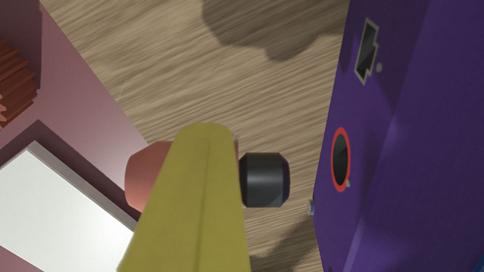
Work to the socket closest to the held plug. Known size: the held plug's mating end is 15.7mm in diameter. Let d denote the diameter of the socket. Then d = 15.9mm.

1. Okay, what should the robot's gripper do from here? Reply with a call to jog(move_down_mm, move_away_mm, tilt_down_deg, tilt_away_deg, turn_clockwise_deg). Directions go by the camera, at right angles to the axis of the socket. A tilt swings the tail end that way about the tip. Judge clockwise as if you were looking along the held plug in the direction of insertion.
jog(-6.4, 5.0, -2, 2, 0)
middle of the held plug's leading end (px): (287, 179)
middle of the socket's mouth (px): (339, 159)
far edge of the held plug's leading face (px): (284, 178)
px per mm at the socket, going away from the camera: 1.0
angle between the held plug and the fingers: 90 degrees
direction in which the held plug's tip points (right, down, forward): [1.00, 0.00, 0.02]
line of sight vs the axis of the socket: 73 degrees
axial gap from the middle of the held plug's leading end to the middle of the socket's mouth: 16.6 mm
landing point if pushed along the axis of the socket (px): (344, 181)
